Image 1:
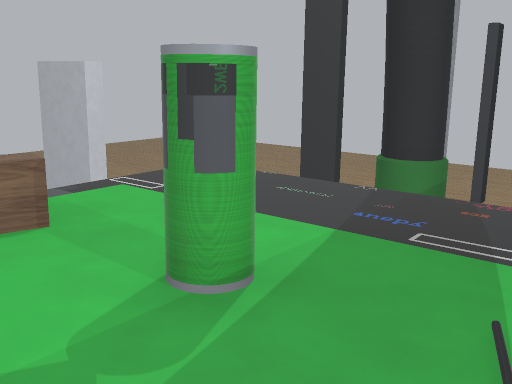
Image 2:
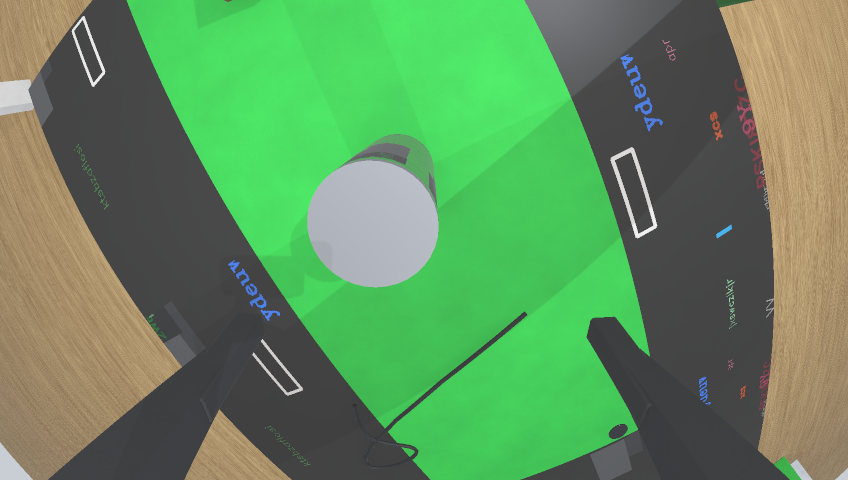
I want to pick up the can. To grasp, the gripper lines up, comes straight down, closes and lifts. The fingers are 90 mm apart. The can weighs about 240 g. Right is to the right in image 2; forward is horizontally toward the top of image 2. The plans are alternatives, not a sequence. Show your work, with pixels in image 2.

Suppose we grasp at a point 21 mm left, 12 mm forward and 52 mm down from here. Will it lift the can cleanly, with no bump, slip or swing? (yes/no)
Open fingertips: (260, 226) and (490, 228)
Their height above the table: 141 mm
Way in: clear.
Between the pads: nothing. They close 7 mm short of it.
Answer: no

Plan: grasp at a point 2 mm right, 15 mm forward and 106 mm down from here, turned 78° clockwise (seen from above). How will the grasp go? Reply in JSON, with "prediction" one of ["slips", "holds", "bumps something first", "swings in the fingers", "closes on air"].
Open fingertips: (411, 99) and (447, 268)
Their height above the table: 87 mm
Way in: clear.
The fingers overlap it by 47 mm from their tips.
They meet a corner or a slope.
That's too steep for friction to hold.
Answer: {"prediction": "slips"}

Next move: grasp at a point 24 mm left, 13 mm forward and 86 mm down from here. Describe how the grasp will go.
Open fingertips: (283, 203) and (474, 203)
Their height above the table: 107 mm
Way in: clear.
The fingers overlap it by 27 mm from their tips.
Width at the pads: 52 mm
Once gripped, the pads press on it head-on.
Weight: about 240 g
Center of mass: (388, 190), 4 mm horizontally from the middle of where it's gripped
The pads can hold that.
Answer: It's held firmly, and lifts cleanly.
